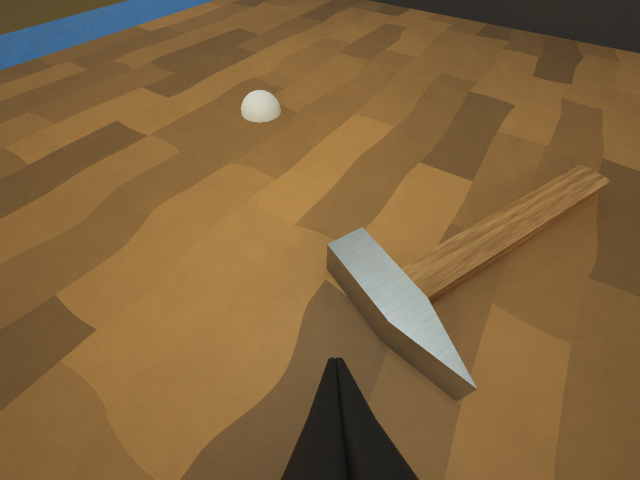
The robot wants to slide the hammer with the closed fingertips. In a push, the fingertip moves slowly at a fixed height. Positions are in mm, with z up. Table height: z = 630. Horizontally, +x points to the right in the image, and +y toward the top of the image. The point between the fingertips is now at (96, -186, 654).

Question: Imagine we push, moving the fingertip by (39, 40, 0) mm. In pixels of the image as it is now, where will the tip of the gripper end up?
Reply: (395, 295)

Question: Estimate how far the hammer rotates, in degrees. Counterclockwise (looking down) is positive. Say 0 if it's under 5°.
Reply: 0
